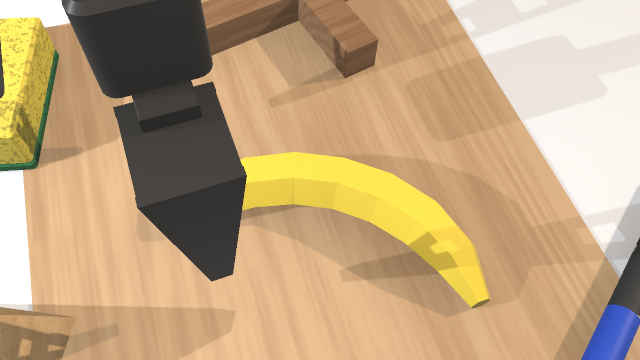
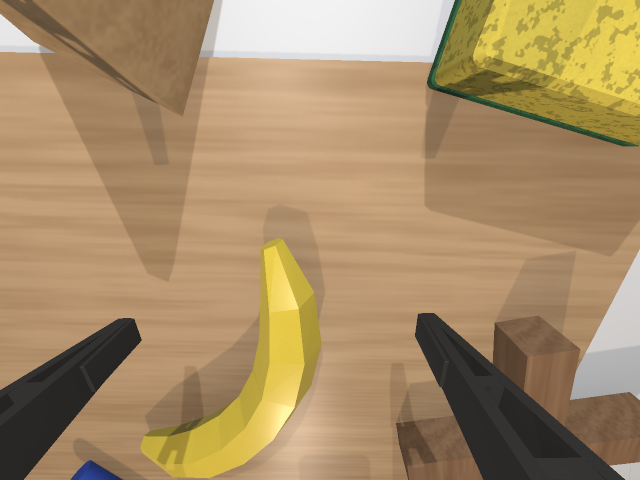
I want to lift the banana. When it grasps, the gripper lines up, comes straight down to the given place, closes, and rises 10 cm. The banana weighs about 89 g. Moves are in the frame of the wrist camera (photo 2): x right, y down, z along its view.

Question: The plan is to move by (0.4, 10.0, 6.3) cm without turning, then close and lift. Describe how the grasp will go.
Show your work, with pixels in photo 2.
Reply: Open fingertips: (219, 455) and (383, 453)
Their height above the table: 1.3 cm
Way in: a finger hits the banana at (207, 475).
Answer: A finger hits the banana on the way in.

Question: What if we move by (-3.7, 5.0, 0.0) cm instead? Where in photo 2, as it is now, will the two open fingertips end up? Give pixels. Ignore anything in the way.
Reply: (37, 465) and (313, 462)

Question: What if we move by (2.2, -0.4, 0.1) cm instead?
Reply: (199, 318) and (473, 313)
